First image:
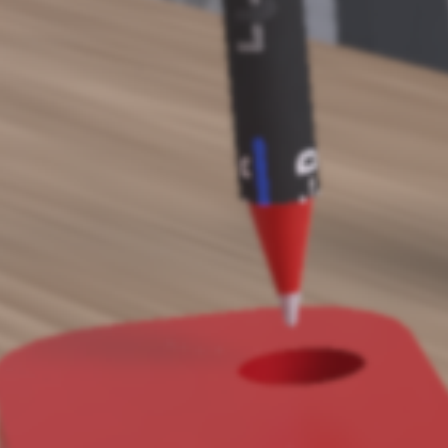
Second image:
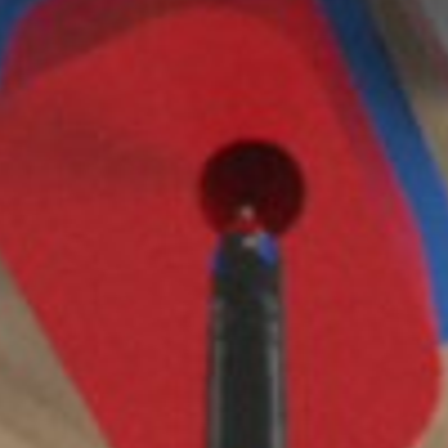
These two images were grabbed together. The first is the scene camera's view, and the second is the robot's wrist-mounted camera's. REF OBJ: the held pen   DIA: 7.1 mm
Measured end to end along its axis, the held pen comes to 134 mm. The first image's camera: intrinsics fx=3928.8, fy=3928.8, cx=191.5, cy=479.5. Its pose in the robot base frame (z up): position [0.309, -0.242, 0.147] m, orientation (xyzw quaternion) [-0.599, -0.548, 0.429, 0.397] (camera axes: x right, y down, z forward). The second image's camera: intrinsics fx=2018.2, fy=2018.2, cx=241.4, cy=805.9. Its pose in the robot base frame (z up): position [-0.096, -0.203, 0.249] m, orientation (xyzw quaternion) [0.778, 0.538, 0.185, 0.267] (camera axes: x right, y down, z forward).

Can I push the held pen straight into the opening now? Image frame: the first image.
Yes. It's lined up and straight, so push it straight in.
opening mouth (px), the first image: [301, 366]
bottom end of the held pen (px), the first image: [290, 324]
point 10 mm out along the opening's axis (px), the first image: [293, 257]
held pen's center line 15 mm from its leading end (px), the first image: [276, 159]
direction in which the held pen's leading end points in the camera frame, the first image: [0.09, 0.94, 0.34]
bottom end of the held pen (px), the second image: [245, 211]
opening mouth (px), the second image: [251, 192]
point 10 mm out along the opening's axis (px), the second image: [251, 230]
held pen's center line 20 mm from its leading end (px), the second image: [245, 298]
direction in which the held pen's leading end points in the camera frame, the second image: [0.00, -0.64, 0.77]
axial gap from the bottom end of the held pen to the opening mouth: 4.0 mm
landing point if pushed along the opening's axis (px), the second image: [245, 197]
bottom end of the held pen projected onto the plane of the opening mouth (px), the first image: [294, 367]
